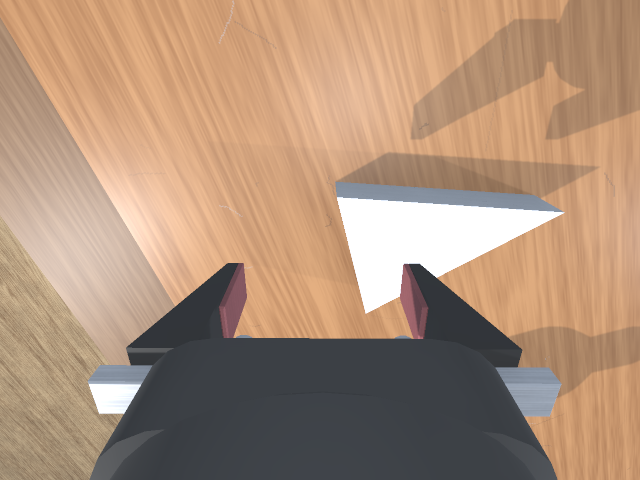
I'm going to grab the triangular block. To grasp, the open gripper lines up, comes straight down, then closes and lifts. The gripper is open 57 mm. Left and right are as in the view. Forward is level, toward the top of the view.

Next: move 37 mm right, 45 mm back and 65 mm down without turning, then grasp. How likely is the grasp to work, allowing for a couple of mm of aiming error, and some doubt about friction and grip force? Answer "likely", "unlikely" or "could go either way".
could go either way

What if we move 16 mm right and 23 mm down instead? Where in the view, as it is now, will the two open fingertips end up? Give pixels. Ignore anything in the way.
[293, 252] and [427, 252]

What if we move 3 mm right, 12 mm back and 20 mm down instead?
[264, 280] and [396, 281]

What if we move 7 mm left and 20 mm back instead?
[233, 325] and [379, 326]

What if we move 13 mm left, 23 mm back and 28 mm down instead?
[232, 291] and [356, 291]

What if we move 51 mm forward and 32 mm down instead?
[250, 125] and [397, 125]

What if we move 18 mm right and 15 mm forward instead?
[293, 242] and [457, 243]

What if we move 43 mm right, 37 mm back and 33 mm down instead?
[353, 310] and [469, 310]
